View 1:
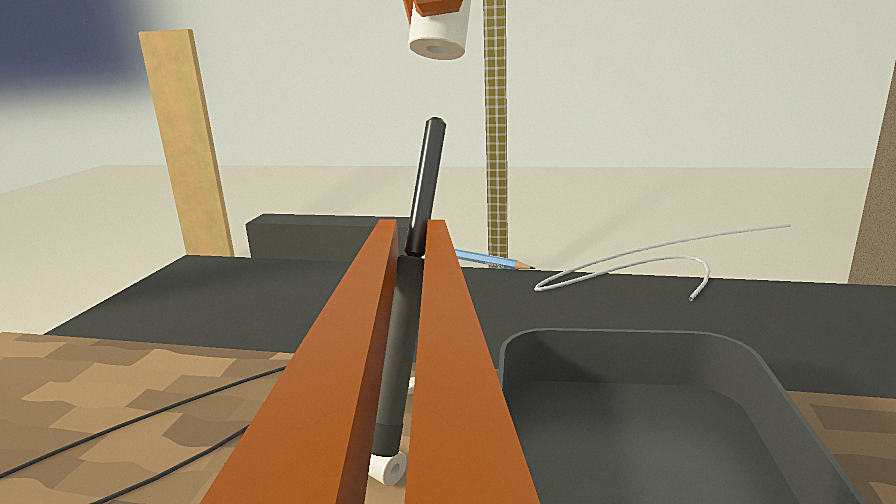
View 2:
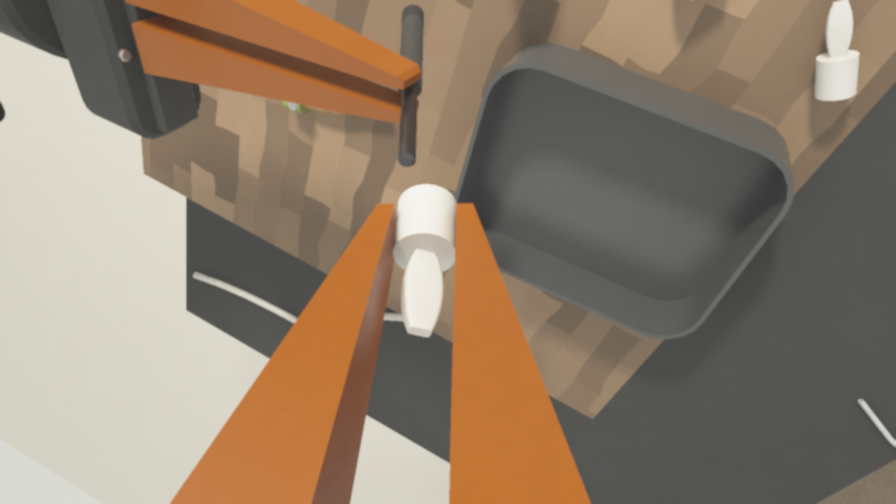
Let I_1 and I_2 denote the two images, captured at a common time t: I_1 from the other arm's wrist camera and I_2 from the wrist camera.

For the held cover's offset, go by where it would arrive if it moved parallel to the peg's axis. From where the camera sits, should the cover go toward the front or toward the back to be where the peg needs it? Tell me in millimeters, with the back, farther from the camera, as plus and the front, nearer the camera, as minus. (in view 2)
+3 mm
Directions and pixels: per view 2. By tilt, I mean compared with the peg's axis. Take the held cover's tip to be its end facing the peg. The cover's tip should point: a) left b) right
a
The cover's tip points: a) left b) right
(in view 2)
b
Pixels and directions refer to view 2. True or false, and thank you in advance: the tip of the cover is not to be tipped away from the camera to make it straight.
True
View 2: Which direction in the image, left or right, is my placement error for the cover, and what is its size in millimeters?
Right, 6 mm
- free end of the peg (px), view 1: (437, 118)
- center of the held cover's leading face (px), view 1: (436, 49)
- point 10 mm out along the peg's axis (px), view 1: (443, 81)
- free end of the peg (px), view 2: (406, 162)
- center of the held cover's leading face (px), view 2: (427, 205)
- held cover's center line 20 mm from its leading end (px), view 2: (424, 263)
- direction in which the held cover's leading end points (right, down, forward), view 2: [0.02, -0.74, 0.67]
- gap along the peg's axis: 21 mm
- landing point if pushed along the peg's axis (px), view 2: (427, 154)
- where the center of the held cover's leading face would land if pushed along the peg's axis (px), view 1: (424, 123)
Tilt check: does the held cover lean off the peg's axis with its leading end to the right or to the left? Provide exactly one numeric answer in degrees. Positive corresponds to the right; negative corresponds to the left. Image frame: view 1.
2
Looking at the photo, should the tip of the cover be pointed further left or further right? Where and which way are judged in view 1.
It should be pointed further left.
